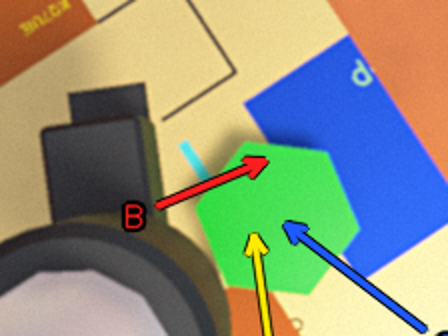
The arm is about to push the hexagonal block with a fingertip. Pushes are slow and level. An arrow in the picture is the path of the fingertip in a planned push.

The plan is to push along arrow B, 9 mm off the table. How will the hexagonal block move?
It slides, and turns clockwise by about 35° (seen from above).
